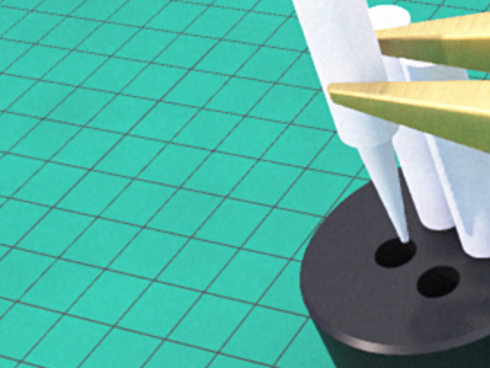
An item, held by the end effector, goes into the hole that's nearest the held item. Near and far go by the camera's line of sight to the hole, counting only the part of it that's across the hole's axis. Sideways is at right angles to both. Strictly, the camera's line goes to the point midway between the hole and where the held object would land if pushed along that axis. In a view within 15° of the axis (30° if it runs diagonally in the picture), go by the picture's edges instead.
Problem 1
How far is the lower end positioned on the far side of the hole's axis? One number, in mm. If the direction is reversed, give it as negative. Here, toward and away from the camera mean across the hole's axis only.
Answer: -0.4
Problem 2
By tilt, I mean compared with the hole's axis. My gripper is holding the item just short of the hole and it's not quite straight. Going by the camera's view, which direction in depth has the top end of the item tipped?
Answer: Toward the camera
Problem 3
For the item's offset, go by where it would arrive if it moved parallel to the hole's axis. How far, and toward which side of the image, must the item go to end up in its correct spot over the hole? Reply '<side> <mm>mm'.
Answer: right 4.4mm
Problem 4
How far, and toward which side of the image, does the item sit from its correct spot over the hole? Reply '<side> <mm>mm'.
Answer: left 4.4mm
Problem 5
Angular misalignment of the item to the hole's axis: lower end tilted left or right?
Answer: left
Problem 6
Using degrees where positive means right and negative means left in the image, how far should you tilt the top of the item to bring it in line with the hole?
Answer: -2°
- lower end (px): (405, 239)
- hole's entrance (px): (438, 281)
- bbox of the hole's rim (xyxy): [416, 265, 460, 298]
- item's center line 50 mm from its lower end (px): (361, 100)
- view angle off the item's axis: 44 degrees
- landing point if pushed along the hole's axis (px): (423, 288)
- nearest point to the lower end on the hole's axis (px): (420, 233)
